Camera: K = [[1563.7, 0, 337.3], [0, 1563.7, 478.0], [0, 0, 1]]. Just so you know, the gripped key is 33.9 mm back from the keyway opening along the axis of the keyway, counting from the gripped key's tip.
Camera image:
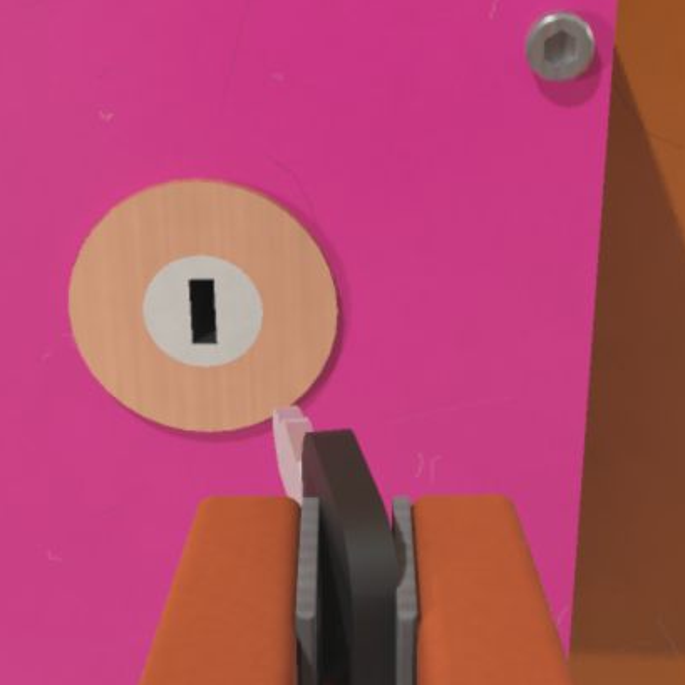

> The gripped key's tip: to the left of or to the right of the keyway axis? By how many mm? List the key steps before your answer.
Tip at [284, 417], keyway at [203, 311]
Gap along the axis ≈ 33.9 mm
Pushed straight in, it lands at [296, 276]
Its miss has a component of 87.1 px to the right
Scale that way ≈ 9.34 px/mm
Offset = 87.1 / 9.34 = 9.3 mm
Answer: 9.3 mm right
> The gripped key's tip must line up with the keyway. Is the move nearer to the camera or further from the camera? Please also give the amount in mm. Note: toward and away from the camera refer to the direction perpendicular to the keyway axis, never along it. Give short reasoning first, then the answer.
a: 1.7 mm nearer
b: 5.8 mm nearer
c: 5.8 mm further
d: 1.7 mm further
Tip at [284, 417], keyway at [203, 311]
Gap along the axis ≈ 33.9 mm
Pushed straight in, it lands at [296, 276]
Its miss has a component of 50.2 px nearer to the camera
Scale that way ≈ 8.67 px/mm
Offset = 50.2 / 8.67 = 5.8 mm
Answer: c
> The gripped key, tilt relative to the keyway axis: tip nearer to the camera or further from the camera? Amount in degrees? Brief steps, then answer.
Tip at [284, 417]
30 mm back along its center line: [345, 596]
If it were straight, that would be at [268, 605]
The difference has a component of 16.1 px nearer to the camera
At about 11.88 px/mm, that's 16.1 / 11.88 = 1.4 mm
Its rear end leans asin(1.4 / 30) = 3° that way, so its tip points further from the camera
Answer: 3 degrees further
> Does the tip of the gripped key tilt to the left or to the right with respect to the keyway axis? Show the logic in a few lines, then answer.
Tip at [284, 417]
30 mm back along its center line: [345, 596]
If it were straight, that would be at [268, 605]
The difference has a component of 74.8 px to the right
At about 14.07 px/mm, that's 74.8 / 14.07 = 5.3 mm
Its rear end leans asin(5.3 / 30) = 10° that way, so its tip points to the left
Answer: left
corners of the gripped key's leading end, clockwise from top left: [272, 407], [296, 405], [296, 426], [273, 428]
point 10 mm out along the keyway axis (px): [194, 349]
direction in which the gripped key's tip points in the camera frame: [-0.17, -0.46, 0.87]
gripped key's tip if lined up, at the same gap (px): [171, 458]
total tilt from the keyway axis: 11 degrees
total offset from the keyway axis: 11.0 mm
